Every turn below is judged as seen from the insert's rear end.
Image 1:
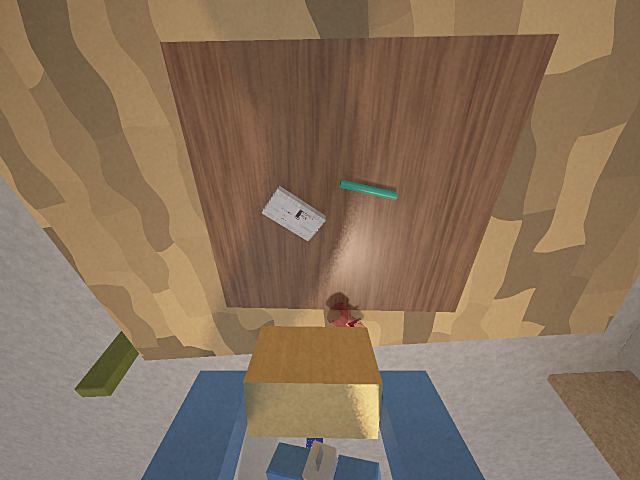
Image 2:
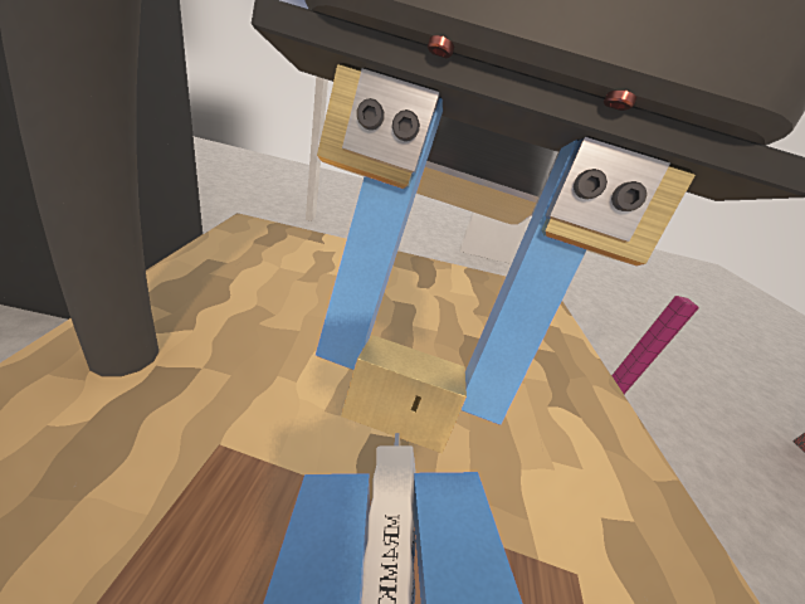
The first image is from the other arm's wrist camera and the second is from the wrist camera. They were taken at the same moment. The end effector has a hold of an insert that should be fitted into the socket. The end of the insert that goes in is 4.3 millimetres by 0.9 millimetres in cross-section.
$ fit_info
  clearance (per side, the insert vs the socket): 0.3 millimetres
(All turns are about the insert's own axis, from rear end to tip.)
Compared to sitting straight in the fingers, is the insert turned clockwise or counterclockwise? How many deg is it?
6° counterclockwise
